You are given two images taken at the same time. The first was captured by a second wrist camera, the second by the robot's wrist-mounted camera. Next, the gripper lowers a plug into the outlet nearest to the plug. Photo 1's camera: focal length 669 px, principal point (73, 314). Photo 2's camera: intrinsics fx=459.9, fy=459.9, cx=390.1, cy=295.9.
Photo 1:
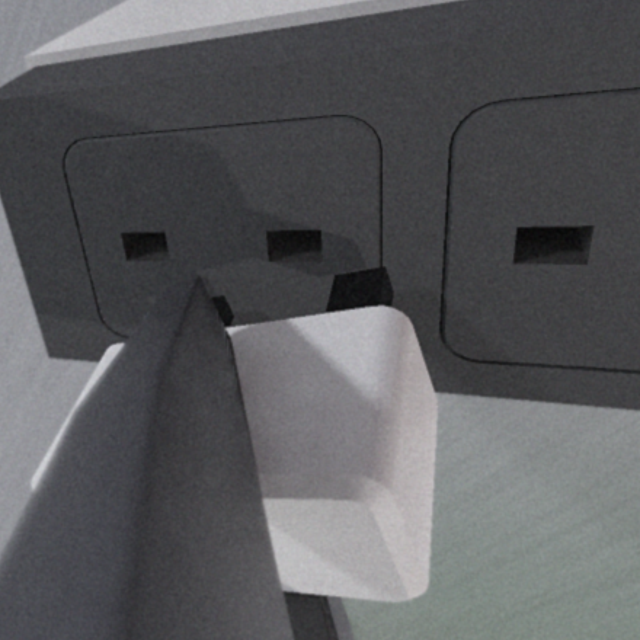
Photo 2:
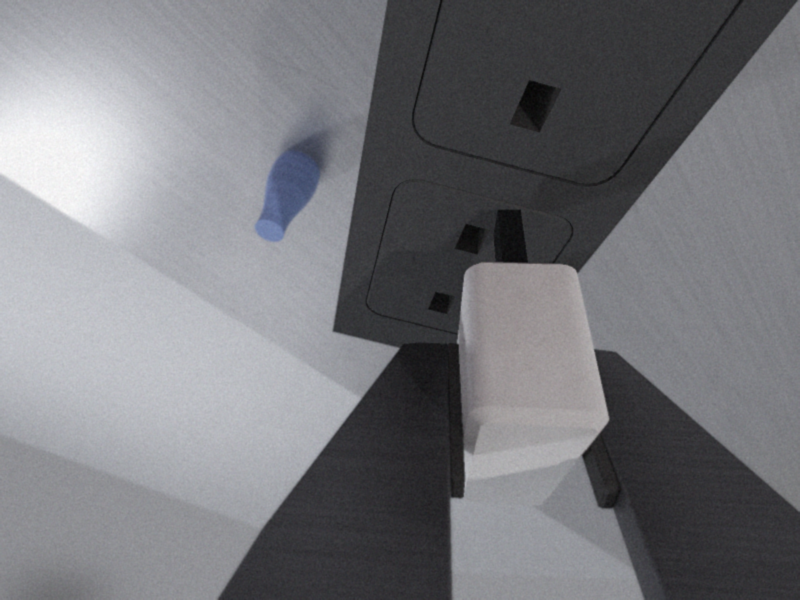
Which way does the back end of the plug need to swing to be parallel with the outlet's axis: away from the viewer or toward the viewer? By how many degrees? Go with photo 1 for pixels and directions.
4° toward
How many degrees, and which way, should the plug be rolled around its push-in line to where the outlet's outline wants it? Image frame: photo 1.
14° clockwise.
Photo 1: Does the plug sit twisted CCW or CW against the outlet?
It sits twisted 14° CCW.
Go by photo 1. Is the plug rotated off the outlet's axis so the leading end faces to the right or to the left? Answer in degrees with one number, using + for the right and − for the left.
-2
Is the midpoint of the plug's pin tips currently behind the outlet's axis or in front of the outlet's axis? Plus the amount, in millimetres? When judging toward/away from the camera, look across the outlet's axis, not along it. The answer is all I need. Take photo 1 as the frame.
1.3 mm behind
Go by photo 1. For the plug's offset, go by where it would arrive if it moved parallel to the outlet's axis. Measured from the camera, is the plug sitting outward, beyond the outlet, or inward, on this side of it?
Outward
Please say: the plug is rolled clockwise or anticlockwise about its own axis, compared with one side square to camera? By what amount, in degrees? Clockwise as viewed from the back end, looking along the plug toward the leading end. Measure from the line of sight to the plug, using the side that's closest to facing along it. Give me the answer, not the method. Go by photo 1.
33° anticlockwise
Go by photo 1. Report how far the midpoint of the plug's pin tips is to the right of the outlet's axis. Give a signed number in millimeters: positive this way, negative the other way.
+11.3
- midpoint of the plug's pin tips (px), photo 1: (282, 294)
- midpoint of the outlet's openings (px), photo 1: (215, 246)
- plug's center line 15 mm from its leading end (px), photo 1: (258, 365)
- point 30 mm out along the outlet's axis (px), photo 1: (143, 371)
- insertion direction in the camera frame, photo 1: [0.42, -0.54, 0.73]
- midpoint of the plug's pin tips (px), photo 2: (498, 261)
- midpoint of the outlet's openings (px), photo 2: (455, 274)
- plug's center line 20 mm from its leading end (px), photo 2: (506, 347)
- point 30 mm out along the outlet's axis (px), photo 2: (443, 398)
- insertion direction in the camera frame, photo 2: [0.16, -0.77, 0.62]
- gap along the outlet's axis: 2.6 mm
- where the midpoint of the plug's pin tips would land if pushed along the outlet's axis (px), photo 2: (498, 252)
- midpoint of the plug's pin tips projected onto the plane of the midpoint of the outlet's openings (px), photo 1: (285, 285)
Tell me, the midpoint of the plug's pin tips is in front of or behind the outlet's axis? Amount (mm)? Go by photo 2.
7.2 mm in front
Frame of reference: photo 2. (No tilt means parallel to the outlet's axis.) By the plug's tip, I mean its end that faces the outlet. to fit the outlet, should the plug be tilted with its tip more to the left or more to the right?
right
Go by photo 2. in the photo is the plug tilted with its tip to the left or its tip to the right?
left
